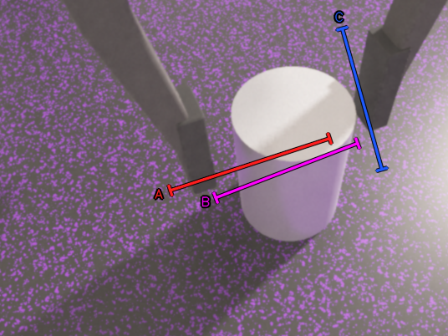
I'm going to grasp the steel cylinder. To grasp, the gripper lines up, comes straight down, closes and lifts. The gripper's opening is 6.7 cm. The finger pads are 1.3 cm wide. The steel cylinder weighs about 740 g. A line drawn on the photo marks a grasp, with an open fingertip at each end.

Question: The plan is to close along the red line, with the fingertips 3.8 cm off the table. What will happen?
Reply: A finger hits the steel cylinder on the way in.
